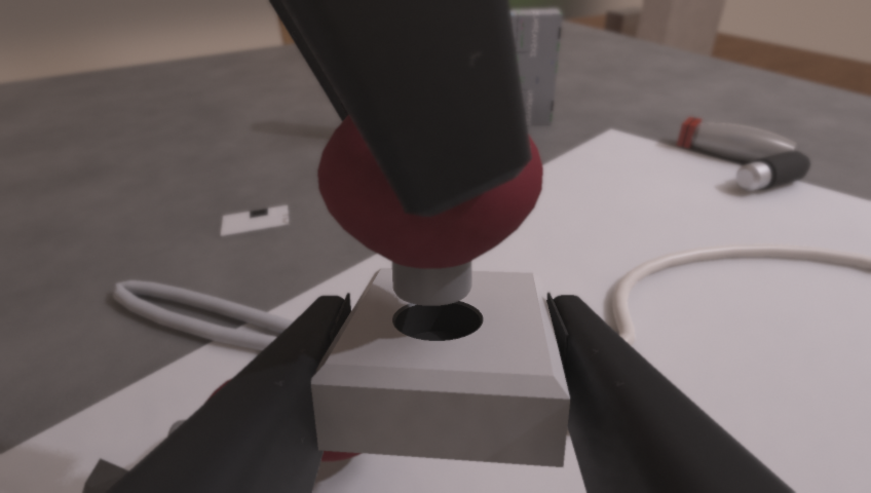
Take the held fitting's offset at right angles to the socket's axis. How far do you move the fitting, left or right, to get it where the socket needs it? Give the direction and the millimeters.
1.0 mm right
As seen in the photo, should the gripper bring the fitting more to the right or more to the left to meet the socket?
It should bring it more to the right.
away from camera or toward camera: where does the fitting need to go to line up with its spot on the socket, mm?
away from camera, 2.3 mm
